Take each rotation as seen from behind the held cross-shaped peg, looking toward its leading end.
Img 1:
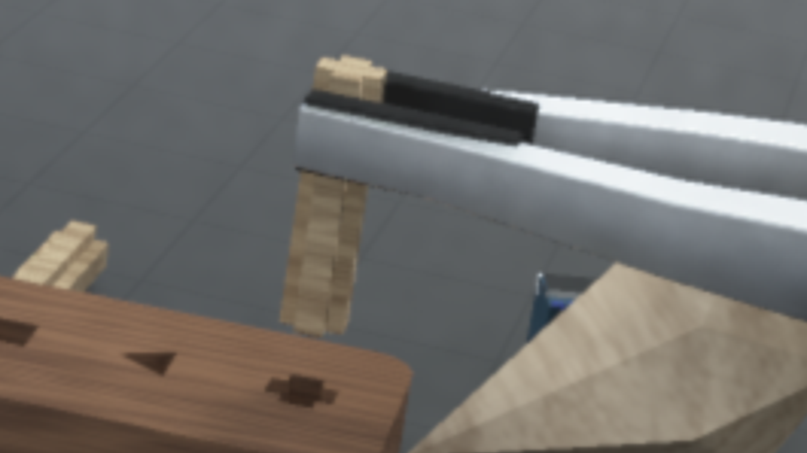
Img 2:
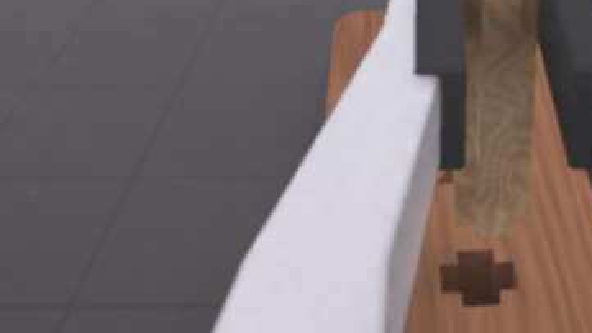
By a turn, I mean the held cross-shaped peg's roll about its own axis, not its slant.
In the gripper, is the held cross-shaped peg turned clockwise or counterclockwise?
Counterclockwise
